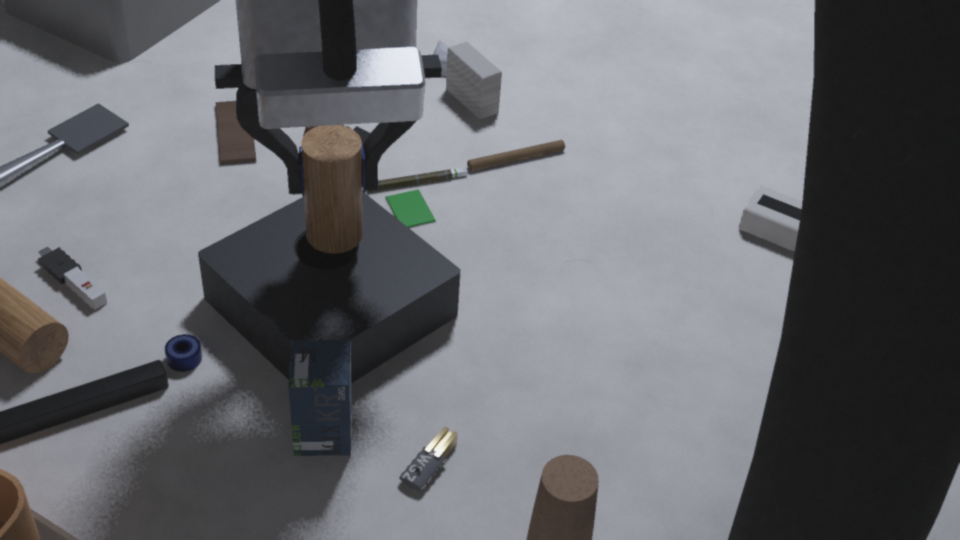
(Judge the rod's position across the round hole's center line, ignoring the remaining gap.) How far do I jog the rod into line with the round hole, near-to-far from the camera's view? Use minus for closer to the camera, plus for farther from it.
+2.7 mm
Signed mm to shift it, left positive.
4.6 mm
